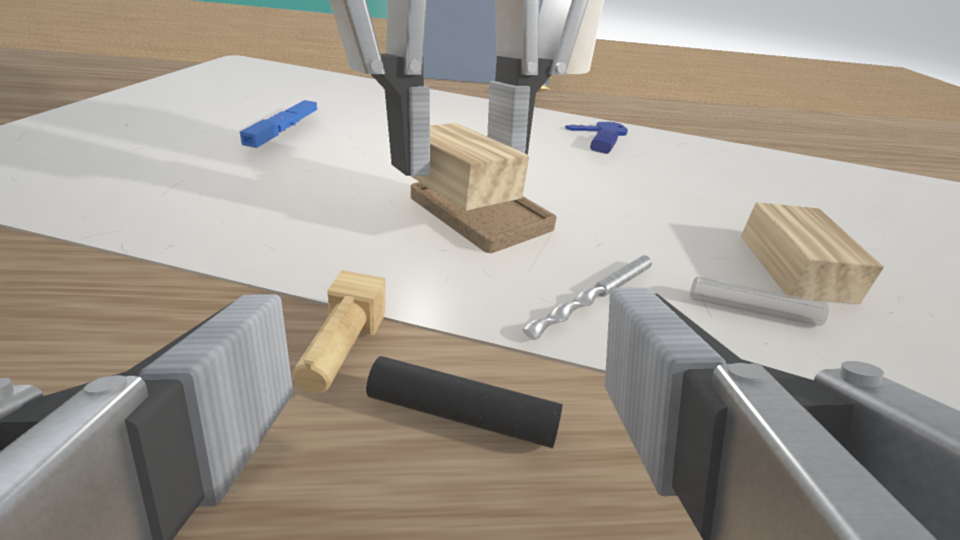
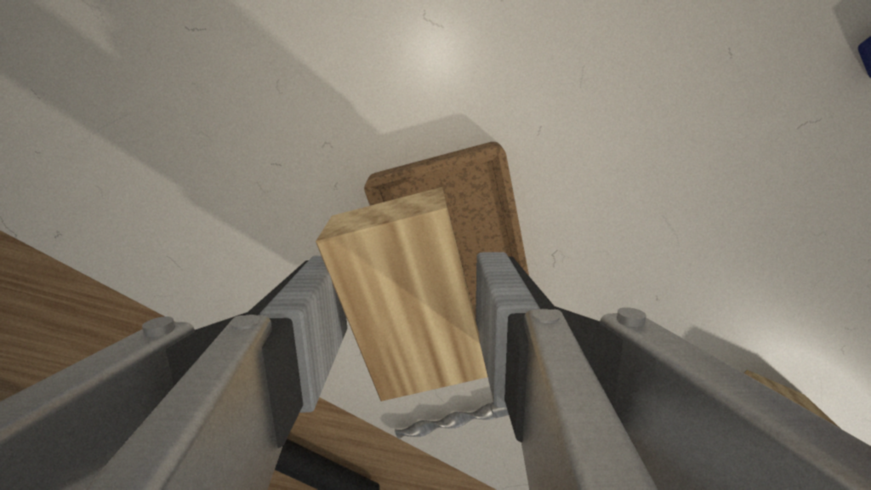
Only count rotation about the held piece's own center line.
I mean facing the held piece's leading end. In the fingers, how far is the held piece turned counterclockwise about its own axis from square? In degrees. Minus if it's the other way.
-13
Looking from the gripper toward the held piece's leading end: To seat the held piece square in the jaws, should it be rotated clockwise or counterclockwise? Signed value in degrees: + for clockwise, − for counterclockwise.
13
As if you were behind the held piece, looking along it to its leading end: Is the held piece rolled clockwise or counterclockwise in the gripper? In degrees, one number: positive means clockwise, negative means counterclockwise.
-13
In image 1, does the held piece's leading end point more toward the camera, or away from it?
away
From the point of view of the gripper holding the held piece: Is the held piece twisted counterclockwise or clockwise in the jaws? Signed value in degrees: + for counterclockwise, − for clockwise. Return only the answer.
13
